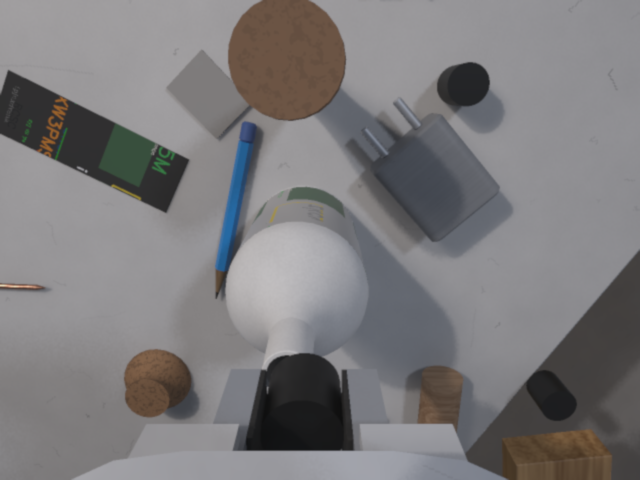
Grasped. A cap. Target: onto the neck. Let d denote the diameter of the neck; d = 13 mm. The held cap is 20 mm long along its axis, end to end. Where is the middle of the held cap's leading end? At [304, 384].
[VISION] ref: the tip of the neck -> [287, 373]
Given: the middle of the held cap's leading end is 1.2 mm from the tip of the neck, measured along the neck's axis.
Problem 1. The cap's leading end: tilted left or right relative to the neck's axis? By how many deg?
0°
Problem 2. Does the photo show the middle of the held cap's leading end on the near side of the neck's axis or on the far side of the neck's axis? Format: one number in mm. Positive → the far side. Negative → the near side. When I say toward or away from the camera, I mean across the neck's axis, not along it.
1.7
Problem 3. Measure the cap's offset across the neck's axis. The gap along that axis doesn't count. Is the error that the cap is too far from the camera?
Yes
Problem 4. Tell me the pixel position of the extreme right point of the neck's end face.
[312, 375]
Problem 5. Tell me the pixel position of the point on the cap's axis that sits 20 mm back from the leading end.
[302, 436]
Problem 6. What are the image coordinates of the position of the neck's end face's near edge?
[289, 351]
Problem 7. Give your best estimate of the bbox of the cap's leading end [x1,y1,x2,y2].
[269, 352, 340, 414]
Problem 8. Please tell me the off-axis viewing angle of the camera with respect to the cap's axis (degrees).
32°
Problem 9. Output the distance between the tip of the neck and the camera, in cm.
12.8 cm
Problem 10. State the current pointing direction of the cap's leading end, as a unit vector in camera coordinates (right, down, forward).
[0.00, -0.27, 0.96]
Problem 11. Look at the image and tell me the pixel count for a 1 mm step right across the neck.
3.9
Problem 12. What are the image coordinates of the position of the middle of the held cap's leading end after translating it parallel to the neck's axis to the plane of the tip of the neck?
[305, 381]
